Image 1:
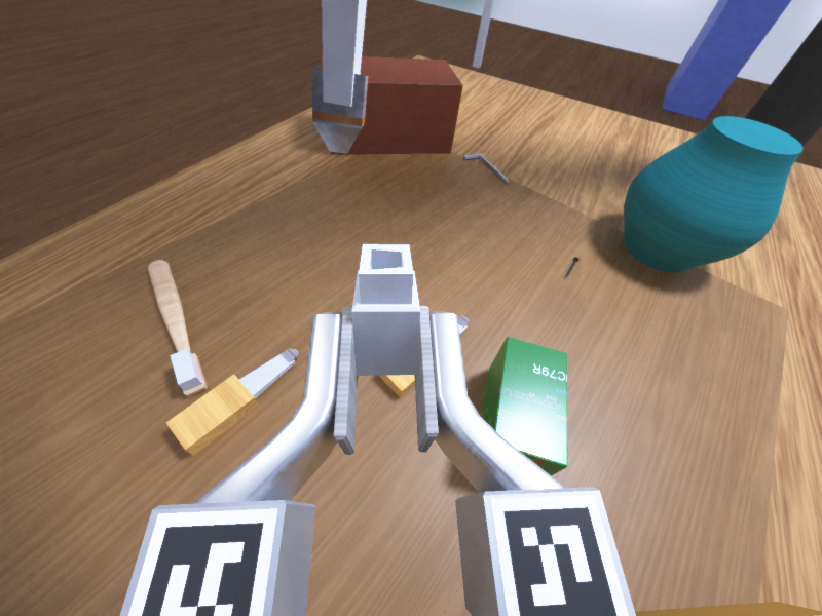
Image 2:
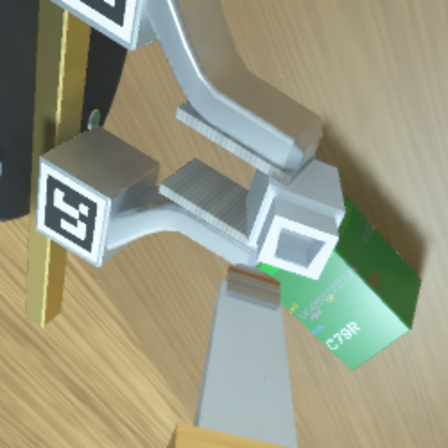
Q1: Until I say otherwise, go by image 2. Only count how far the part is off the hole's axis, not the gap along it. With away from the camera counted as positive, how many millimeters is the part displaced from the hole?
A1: -10.5 mm
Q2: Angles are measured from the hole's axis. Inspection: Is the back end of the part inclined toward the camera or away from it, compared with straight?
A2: The back end is inclined 6.5° away from the camera.
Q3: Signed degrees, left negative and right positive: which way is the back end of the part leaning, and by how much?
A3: -3.0°
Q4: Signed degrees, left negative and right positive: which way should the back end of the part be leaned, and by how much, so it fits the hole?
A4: +3.0°
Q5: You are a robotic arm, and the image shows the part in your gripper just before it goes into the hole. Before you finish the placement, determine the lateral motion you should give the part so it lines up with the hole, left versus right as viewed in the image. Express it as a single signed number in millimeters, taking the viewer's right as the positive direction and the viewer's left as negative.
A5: +8.6 mm
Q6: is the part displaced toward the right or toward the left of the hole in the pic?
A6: toward the left
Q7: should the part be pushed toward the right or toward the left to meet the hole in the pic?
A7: toward the right
